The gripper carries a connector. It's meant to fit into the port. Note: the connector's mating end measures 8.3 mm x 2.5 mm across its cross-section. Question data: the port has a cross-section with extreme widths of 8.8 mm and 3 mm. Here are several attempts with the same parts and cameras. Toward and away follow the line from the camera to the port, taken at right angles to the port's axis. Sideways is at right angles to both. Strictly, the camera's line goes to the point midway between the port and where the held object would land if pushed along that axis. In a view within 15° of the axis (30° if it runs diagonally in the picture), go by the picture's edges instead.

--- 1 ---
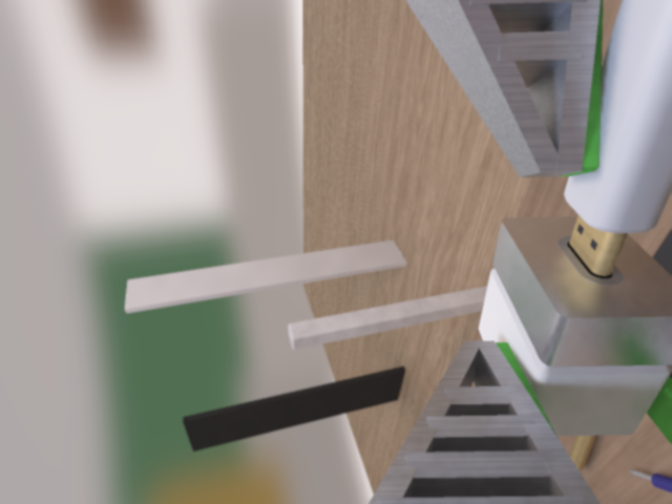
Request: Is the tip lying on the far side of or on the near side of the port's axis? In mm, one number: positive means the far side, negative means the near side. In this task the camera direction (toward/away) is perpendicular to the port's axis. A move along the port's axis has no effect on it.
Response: 0.0

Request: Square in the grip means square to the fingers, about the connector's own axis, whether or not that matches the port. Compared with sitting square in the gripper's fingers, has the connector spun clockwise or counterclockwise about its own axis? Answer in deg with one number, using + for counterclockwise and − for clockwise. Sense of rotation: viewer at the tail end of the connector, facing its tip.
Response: 0.0

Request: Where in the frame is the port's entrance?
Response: [588, 258]

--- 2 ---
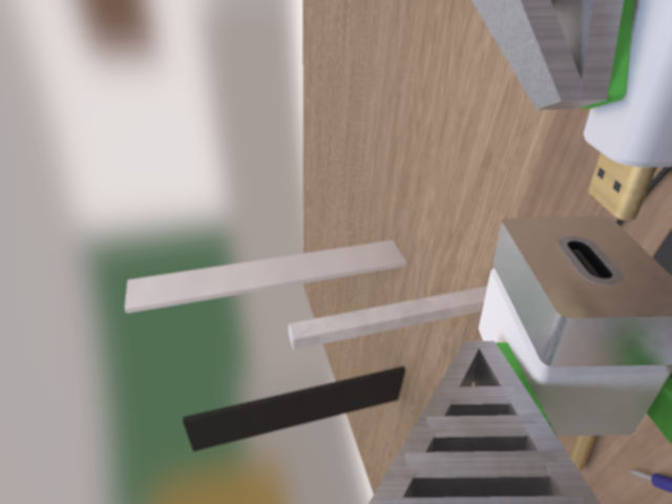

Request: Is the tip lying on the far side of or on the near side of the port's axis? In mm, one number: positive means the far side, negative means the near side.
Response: 0.0

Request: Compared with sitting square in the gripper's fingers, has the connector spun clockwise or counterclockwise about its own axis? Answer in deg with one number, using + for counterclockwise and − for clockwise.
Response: 0.0

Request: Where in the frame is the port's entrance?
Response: [588, 258]

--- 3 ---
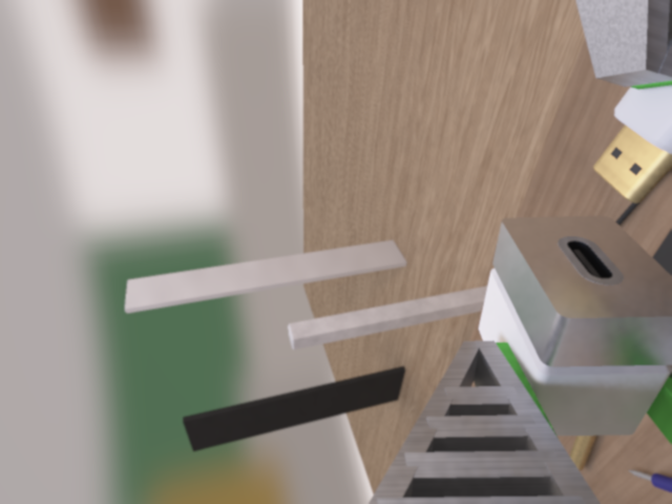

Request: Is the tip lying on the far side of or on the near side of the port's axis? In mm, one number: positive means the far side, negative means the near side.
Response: 4.8

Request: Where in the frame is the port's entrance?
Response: [588, 258]

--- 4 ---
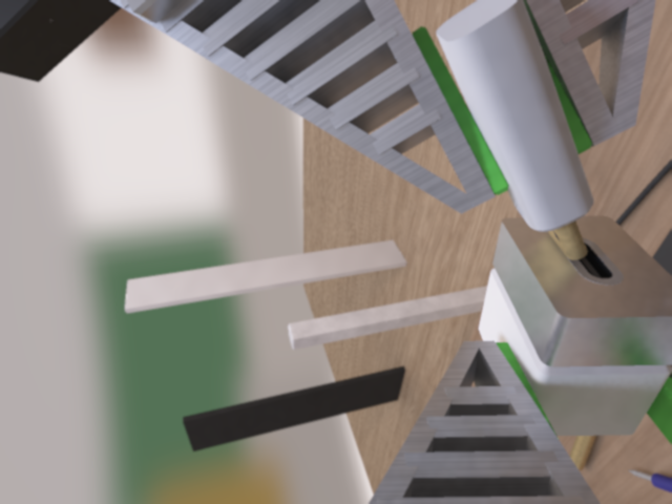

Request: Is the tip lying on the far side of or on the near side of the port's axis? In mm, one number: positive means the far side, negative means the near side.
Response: 1.6

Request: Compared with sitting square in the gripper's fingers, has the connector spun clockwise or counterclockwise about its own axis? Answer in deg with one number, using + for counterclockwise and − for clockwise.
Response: 0.0

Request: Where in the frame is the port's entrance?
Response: [588, 258]

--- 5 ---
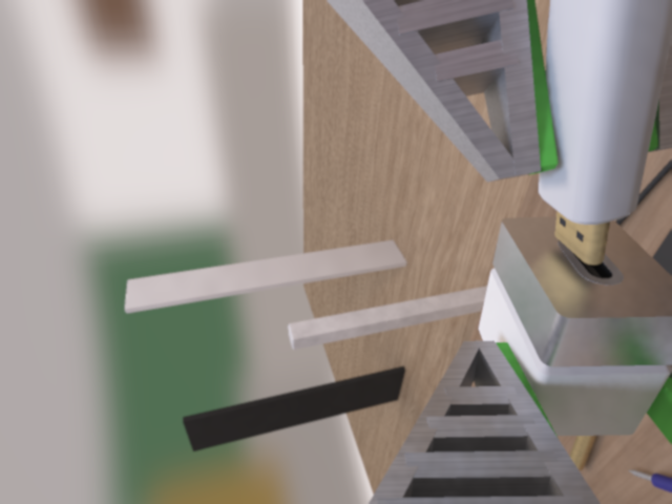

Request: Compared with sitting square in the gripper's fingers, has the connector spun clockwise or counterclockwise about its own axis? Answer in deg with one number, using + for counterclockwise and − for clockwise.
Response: 9.0

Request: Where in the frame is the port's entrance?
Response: [588, 258]

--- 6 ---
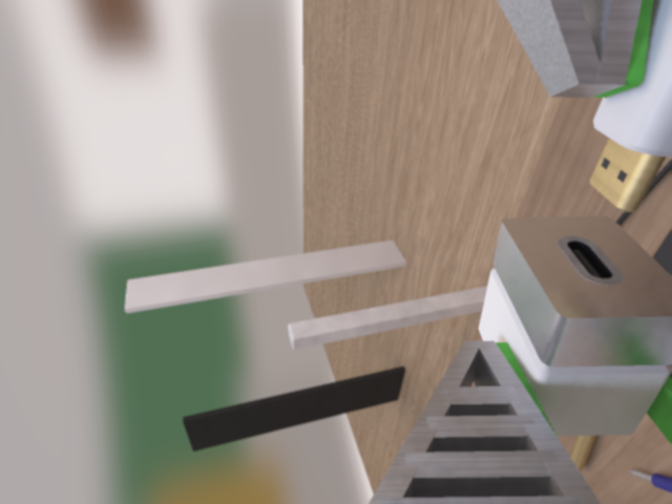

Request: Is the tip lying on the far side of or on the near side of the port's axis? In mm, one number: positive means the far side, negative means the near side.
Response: 0.1

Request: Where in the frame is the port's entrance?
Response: [588, 258]
